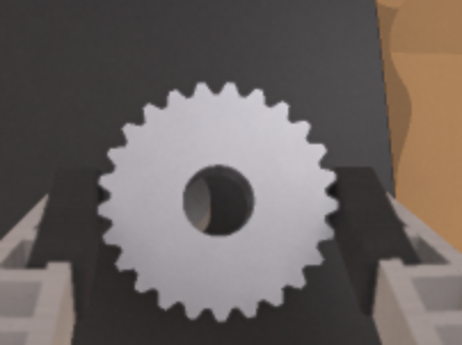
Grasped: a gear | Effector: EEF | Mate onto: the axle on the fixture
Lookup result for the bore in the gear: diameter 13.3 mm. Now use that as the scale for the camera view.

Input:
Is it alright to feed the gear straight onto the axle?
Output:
No. Tilt the gear's top 2° left, pivoting on its leading end. Move the gear 7.5 mm left and 1.8 mm toward the top of the picture. Then slide it straight on.
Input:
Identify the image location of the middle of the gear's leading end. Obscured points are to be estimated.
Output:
[214, 206]
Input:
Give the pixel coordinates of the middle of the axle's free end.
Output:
[178, 198]
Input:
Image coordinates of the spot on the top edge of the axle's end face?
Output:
[178, 167]
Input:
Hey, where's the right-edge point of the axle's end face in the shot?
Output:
[210, 198]
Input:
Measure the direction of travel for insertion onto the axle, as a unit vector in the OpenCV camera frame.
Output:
[-0.01, 0.19, 0.98]
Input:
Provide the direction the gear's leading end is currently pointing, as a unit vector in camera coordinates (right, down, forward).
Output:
[-0.04, 0.16, 0.99]
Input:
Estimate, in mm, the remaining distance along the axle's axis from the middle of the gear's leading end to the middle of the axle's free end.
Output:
Can't tell exactly from nearly end-on: roughly 0 to 6 mm. A look from the side would help.
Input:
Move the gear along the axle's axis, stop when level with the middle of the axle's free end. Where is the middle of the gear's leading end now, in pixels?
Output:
[214, 207]
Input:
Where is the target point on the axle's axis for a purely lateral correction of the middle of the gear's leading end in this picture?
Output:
[178, 198]
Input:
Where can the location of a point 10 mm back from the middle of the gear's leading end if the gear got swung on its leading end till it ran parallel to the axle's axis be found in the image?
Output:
[214, 201]
